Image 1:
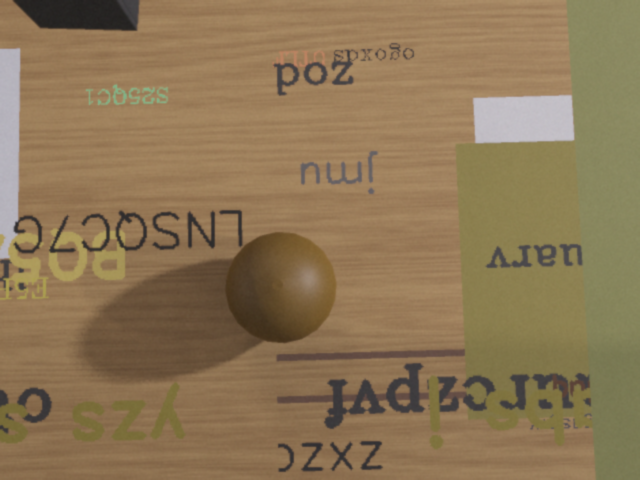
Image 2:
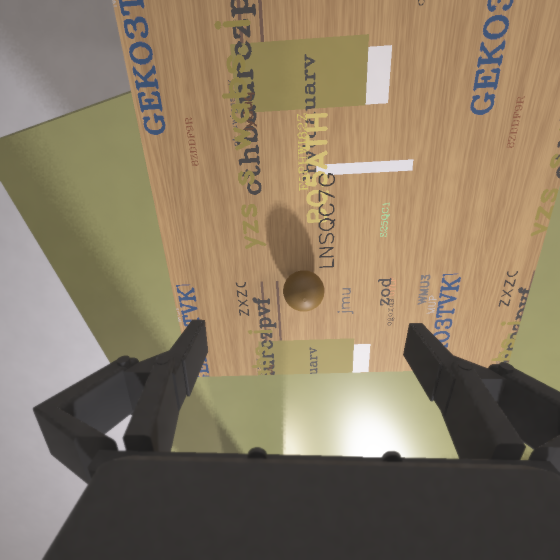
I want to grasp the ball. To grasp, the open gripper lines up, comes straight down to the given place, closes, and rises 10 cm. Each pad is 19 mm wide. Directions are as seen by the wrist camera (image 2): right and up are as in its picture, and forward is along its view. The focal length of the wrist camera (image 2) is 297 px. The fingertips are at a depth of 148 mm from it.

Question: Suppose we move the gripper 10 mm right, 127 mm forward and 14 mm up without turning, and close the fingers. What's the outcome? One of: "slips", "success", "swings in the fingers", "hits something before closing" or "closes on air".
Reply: success
